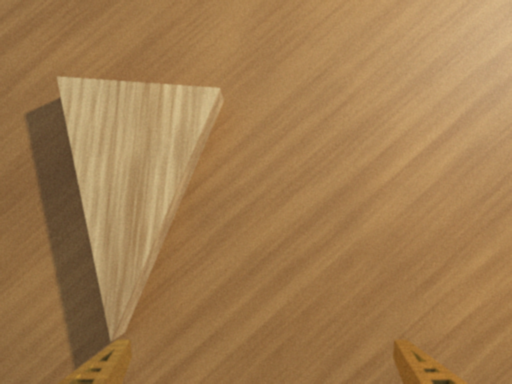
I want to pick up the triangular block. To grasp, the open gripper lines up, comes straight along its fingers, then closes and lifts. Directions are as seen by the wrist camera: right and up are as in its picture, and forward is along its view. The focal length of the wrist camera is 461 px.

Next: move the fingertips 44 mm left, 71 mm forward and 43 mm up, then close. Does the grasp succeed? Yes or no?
Yes
